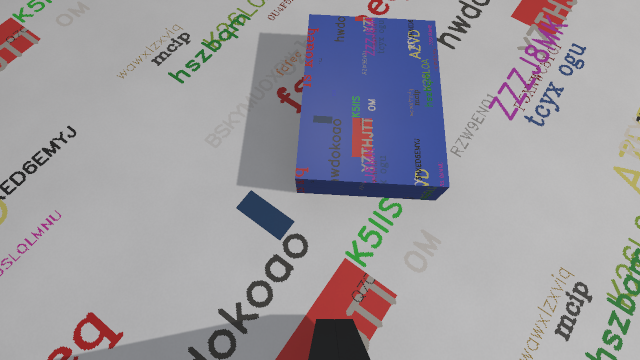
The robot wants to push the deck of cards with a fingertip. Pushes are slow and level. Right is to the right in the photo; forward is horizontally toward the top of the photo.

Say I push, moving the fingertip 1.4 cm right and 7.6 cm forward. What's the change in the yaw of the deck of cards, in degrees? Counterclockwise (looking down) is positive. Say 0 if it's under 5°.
0
